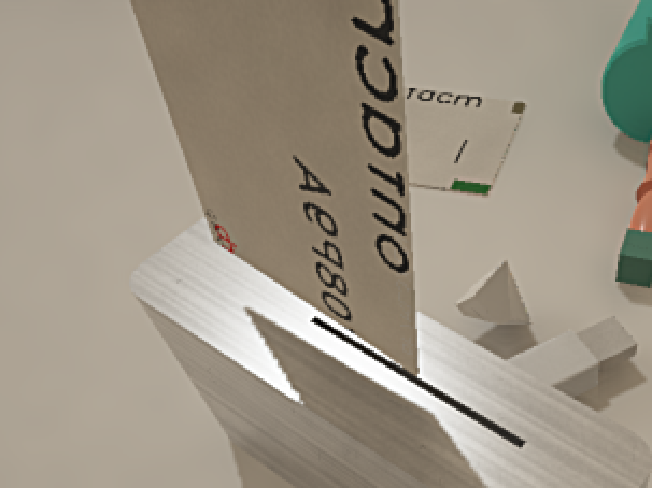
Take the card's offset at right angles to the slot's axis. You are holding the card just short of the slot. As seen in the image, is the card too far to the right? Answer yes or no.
No
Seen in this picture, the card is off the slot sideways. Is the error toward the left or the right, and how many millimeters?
Toward the left, 14 mm
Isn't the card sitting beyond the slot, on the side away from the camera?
Yes
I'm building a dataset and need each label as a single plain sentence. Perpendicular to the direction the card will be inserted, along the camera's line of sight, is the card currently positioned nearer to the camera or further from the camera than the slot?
It is positioned further from the camera.
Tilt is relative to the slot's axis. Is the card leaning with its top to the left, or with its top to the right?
Top to the right
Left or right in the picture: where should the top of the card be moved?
Left
